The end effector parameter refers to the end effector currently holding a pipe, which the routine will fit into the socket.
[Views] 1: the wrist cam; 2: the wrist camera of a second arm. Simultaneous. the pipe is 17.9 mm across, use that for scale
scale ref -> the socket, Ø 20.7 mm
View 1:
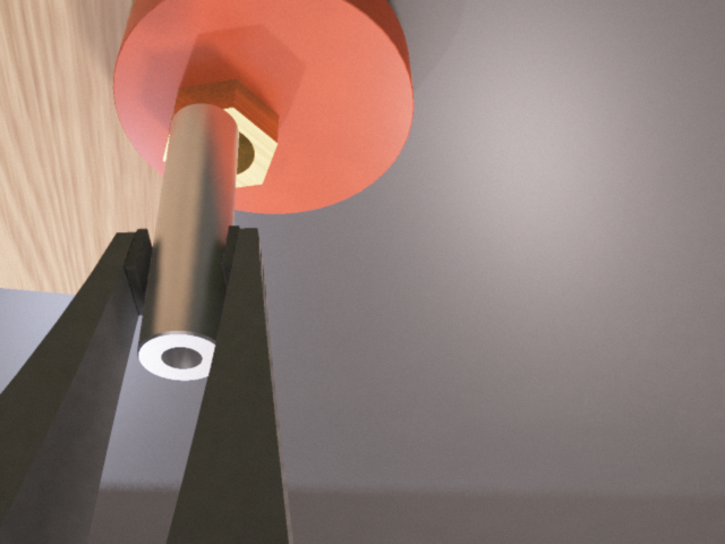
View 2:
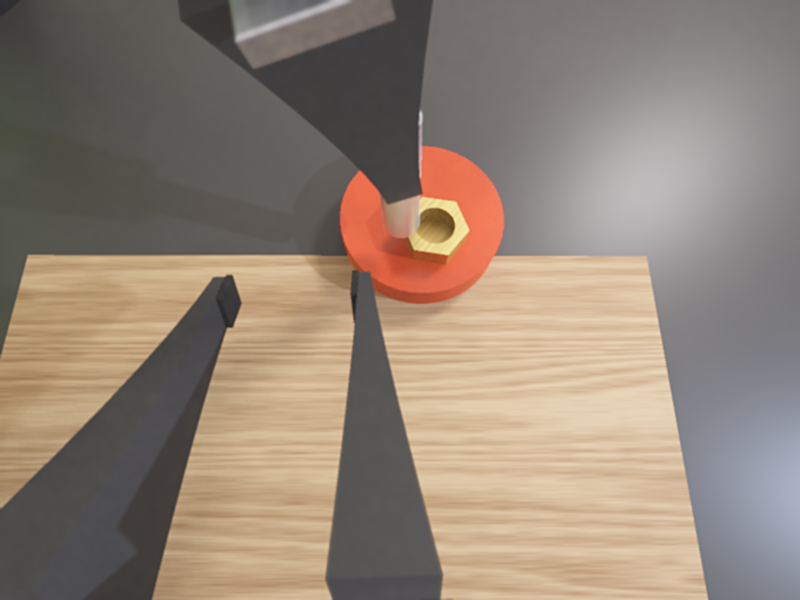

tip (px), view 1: x=205, y=130
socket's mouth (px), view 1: x=219, y=152
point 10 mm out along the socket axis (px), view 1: x=216, y=175
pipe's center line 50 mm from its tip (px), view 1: x=190, y=274
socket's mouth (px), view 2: x=435, y=225
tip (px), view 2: x=401, y=221
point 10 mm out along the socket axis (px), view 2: x=436, y=216
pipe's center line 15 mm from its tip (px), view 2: x=400, y=205
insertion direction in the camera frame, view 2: [-0.01, 0.31, 0.95]
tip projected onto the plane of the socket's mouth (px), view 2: x=400, y=232
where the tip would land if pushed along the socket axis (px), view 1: x=209, y=103
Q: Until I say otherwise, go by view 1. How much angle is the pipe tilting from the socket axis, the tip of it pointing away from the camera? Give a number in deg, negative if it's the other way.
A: 2
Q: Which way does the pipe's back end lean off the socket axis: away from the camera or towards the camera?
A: towards
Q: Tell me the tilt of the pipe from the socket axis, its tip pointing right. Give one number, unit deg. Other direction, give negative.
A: -2
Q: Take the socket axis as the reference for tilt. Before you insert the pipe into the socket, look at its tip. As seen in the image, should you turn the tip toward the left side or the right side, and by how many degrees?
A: The right side, 2 degrees
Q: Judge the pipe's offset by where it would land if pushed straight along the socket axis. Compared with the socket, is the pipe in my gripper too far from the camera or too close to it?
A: It's too close to the camera.
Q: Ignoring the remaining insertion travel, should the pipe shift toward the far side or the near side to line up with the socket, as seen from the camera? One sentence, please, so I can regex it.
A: It should shift toward the far side.
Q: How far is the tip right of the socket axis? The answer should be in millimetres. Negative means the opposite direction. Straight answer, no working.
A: -4.8
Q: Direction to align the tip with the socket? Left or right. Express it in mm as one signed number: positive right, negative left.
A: 4.8
